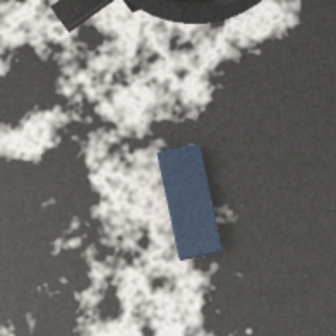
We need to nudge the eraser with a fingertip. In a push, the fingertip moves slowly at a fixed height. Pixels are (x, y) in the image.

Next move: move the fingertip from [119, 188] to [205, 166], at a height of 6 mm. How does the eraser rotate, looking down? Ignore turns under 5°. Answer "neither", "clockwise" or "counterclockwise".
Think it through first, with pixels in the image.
In the image, it goes mostly right.
The center of mass is at [189, 202].
The push's line passes above the center of mass.
Pushing right, above the center of mass, turns it clockwise.
Answer: clockwise
